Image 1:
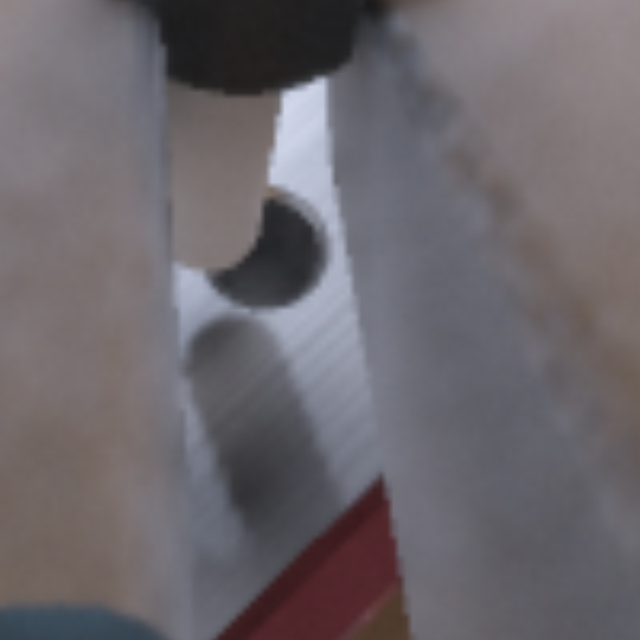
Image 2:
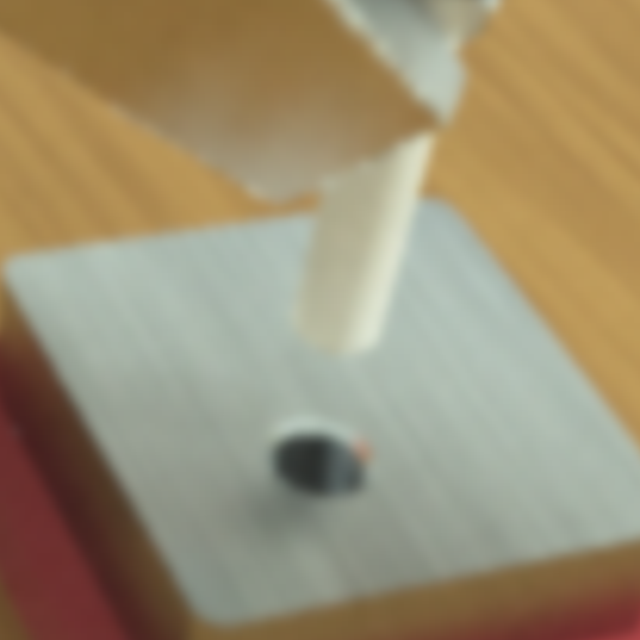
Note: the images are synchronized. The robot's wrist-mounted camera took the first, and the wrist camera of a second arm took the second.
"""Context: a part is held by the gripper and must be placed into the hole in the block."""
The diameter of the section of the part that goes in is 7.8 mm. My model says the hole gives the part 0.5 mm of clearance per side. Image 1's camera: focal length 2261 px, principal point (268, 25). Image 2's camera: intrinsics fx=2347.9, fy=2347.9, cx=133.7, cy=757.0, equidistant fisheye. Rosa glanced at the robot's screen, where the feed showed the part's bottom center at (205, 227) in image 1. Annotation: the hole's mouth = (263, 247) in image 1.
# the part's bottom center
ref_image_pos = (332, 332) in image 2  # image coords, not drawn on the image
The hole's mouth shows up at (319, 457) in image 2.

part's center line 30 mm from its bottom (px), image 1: (227, 50)
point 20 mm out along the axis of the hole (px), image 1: (270, 148)
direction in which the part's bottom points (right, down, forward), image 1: [-0.07, 0.44, 0.89]
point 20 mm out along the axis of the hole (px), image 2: (363, 287)
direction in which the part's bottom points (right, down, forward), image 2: [-0.13, 0.60, 0.79]
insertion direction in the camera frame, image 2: [-0.14, 0.64, 0.76]
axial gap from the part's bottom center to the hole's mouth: 11 mm
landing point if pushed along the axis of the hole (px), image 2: (310, 419)
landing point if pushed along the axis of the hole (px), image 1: (205, 275)
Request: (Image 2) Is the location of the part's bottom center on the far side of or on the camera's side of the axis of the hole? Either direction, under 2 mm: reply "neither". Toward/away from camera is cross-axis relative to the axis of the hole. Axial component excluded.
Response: far side
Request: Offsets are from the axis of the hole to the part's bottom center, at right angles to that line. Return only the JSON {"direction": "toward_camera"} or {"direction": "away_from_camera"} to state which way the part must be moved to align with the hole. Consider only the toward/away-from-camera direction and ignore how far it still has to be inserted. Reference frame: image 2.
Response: {"direction": "toward_camera"}
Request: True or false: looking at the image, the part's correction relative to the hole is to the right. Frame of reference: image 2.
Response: True
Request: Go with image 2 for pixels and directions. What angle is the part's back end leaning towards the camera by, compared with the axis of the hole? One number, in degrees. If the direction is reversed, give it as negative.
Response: 3
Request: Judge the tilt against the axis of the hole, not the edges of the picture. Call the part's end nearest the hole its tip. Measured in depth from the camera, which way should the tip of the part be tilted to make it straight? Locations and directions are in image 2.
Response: Toward the camera
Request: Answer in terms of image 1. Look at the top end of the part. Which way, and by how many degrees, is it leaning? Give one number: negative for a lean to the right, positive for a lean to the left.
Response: -3°
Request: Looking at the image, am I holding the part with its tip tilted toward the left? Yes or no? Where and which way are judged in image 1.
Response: Yes
